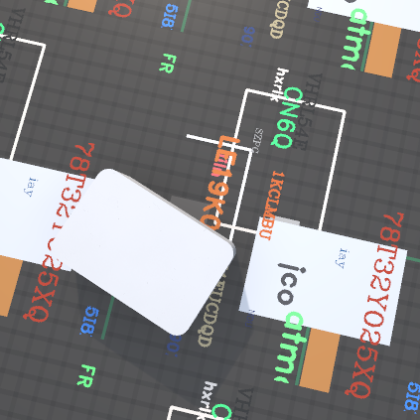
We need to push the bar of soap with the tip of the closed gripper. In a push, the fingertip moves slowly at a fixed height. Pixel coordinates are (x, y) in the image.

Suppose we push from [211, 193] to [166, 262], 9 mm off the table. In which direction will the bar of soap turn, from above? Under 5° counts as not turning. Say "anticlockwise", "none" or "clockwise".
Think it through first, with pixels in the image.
In the image, it goes mostly down.
The center of mass is at [148, 249].
The push's line passes right of the center of mass.
Pushing down, right of the center of mass, turns it clockwise.
Answer: clockwise
